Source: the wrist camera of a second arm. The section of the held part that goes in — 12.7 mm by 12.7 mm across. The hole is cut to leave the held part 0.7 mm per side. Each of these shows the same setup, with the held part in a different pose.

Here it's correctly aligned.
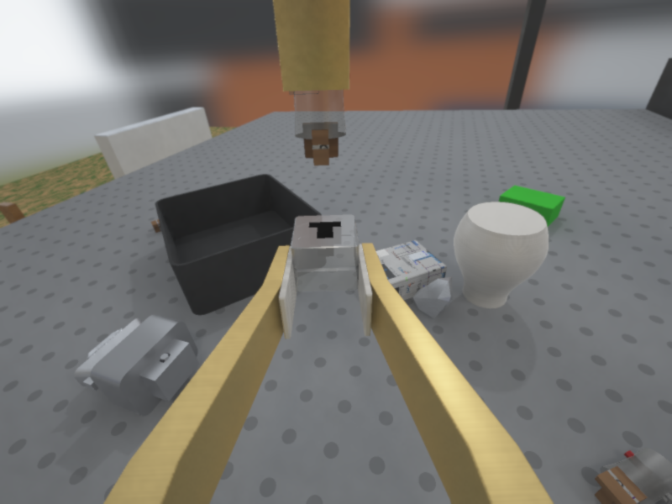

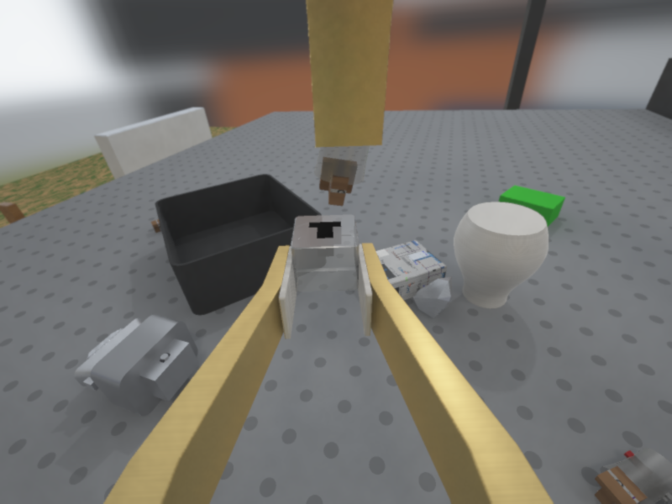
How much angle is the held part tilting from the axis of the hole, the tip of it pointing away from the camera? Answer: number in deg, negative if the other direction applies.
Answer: 12

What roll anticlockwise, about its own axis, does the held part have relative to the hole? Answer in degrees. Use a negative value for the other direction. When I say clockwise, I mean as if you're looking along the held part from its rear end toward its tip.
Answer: 0
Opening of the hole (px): (325, 229)

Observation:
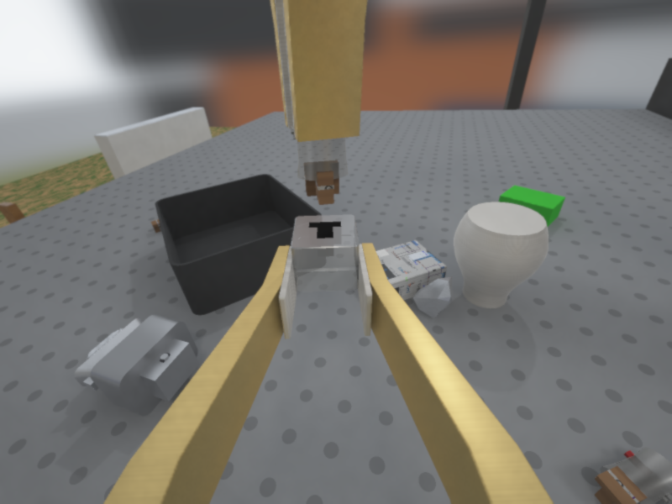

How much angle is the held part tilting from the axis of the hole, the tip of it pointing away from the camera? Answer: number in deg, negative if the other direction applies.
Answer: -1

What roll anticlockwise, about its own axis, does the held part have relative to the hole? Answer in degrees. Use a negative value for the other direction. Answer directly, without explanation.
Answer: 8
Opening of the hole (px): (325, 229)

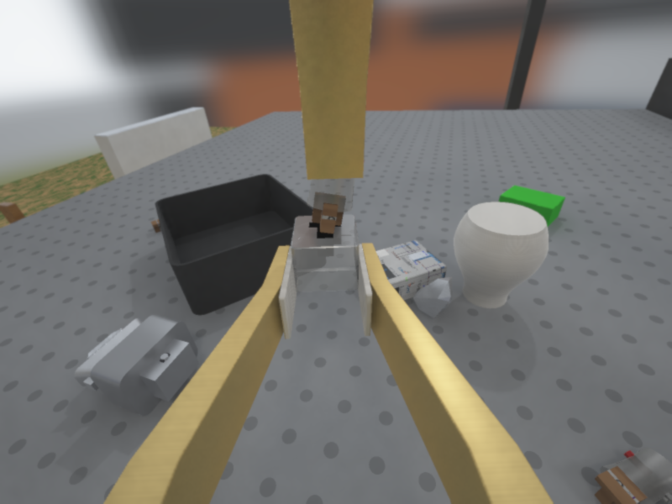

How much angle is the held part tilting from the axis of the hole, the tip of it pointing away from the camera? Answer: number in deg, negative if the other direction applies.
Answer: -5

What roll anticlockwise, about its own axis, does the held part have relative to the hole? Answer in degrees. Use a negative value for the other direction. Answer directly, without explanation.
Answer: 0
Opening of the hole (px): (325, 229)
